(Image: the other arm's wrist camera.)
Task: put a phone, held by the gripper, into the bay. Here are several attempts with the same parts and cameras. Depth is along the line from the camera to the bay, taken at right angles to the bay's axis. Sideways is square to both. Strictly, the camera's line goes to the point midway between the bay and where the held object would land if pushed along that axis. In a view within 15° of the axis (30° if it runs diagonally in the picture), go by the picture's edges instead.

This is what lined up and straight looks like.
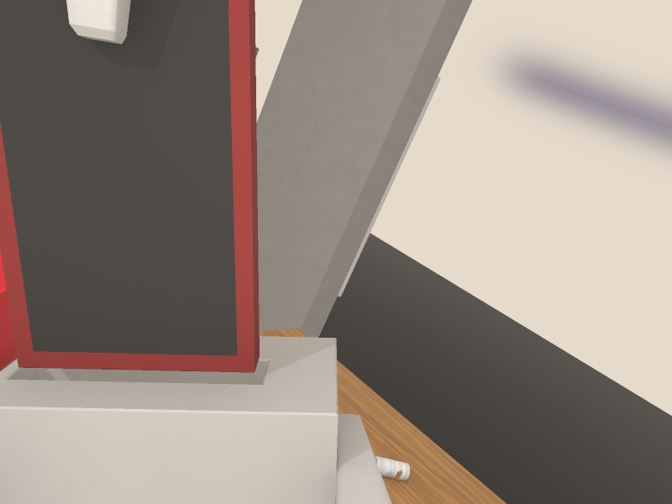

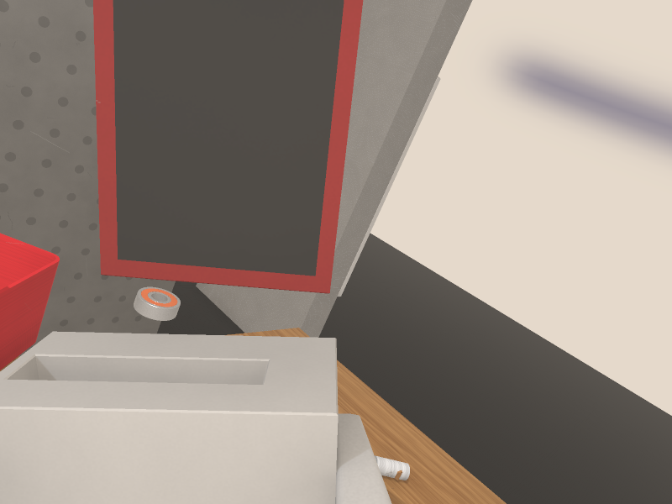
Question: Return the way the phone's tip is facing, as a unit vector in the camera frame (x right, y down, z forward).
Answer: [-0.11, 0.95, 0.29]

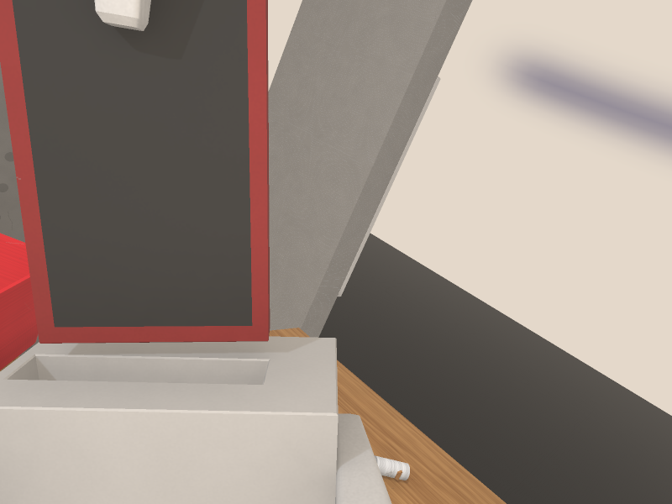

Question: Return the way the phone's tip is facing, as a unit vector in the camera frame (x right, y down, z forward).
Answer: [-0.03, 0.96, 0.26]

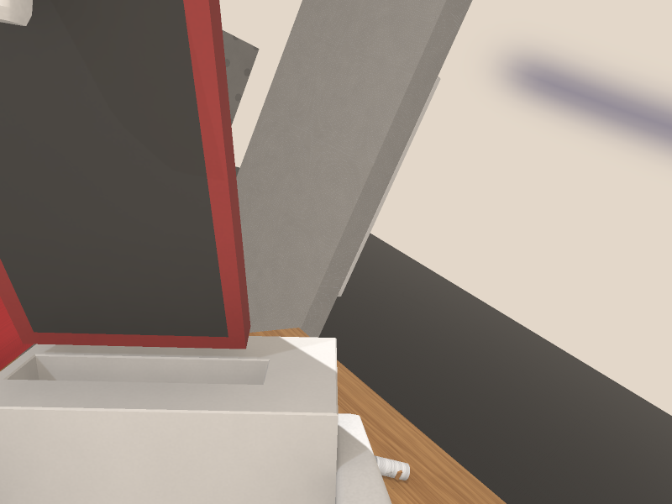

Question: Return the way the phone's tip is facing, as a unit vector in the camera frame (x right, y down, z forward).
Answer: [-0.03, 0.81, 0.59]

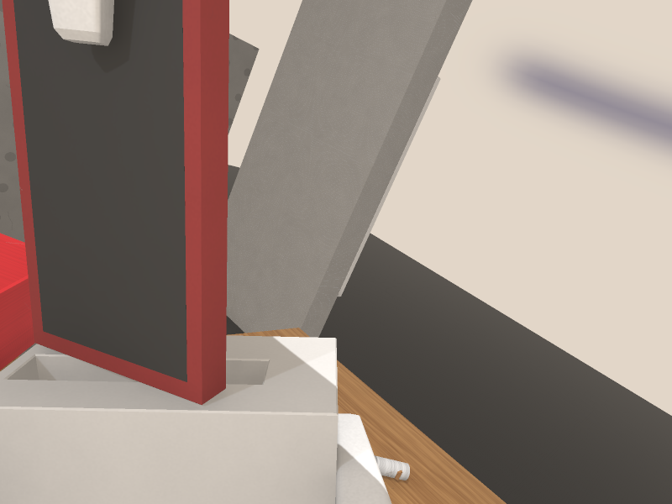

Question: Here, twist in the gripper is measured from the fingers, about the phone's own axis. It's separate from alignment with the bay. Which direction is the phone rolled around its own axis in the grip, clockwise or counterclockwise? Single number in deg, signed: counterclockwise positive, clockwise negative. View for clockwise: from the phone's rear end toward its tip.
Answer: -27

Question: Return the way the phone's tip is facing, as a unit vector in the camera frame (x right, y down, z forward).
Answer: [-0.06, 0.97, 0.25]

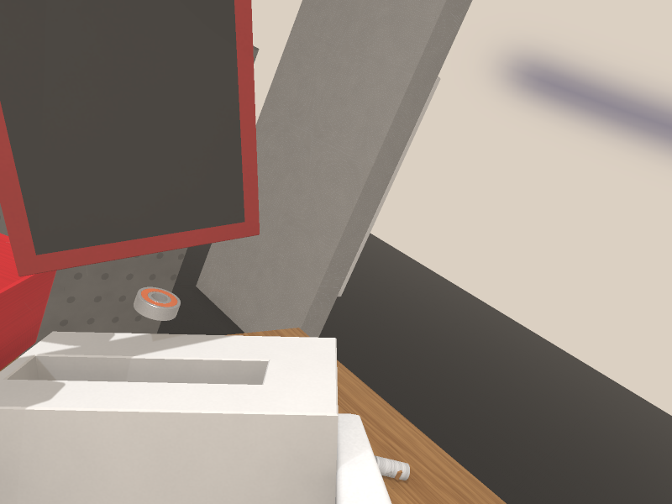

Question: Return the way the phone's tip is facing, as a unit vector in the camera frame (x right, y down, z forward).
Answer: [-0.03, 0.92, 0.40]

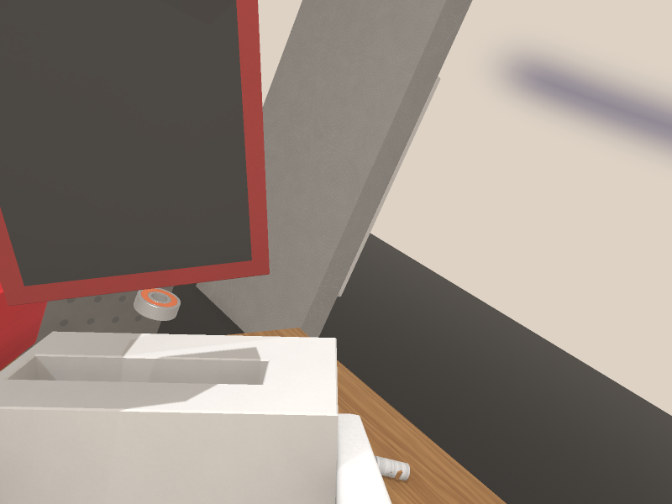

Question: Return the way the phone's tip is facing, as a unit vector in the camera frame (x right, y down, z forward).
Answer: [-0.02, 0.89, 0.45]
